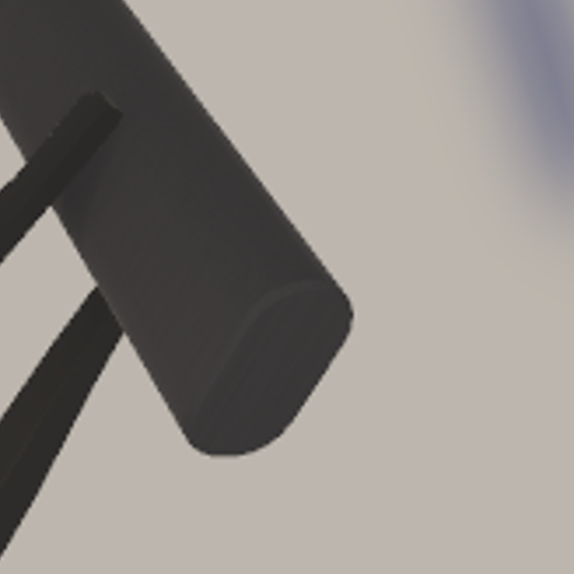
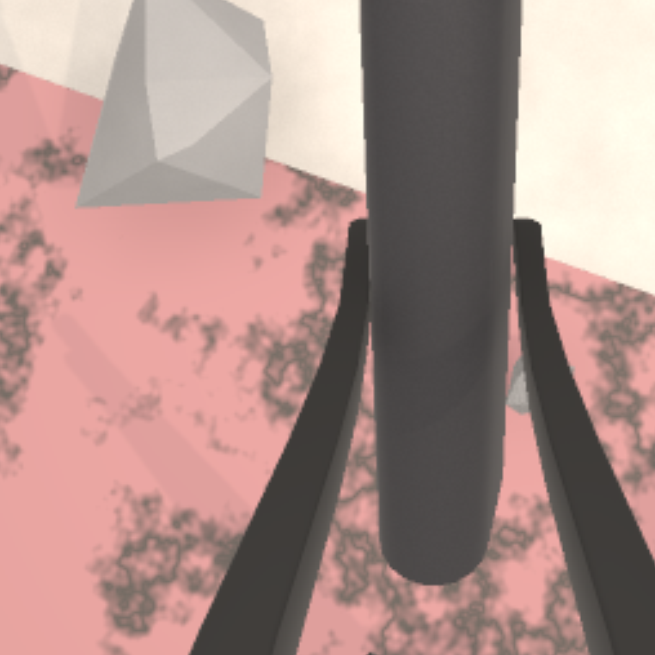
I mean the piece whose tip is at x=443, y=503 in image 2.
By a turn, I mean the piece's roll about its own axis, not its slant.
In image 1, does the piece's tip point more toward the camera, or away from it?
Toward

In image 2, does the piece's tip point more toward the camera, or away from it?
Away

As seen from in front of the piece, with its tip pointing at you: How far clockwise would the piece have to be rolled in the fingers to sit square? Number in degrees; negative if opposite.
13

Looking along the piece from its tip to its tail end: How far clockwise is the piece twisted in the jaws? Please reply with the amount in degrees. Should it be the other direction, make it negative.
-13
